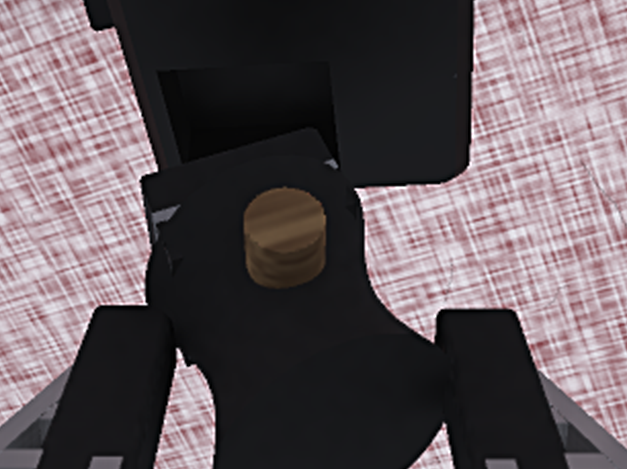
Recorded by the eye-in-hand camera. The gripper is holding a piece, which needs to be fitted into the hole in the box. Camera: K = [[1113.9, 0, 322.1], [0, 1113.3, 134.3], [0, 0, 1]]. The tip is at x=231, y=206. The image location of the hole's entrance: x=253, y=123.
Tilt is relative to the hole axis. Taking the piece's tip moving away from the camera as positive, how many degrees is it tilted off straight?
3°
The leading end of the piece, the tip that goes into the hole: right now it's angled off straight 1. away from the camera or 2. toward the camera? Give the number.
1
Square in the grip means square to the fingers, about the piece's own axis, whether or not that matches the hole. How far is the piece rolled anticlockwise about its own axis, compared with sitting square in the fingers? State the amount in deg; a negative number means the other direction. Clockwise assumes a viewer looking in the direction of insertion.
0
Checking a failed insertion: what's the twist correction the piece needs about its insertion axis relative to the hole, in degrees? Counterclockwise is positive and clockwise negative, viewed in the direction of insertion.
6°
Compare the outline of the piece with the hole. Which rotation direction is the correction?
Counterclockwise
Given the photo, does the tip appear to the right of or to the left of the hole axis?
left
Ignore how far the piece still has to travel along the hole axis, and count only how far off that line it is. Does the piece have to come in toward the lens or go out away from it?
out
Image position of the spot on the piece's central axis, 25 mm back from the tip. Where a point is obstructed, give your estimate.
x=322, y=408
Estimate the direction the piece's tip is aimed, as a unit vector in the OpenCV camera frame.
[-0.38, -0.68, 0.62]
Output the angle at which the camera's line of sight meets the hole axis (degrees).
48 degrees
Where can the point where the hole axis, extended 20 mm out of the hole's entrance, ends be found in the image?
x=244, y=272
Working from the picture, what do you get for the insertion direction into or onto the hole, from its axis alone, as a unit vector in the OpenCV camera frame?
[0.00, -0.75, 0.66]
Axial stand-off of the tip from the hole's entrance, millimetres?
12.8 mm
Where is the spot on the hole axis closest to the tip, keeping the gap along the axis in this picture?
x=248, y=215
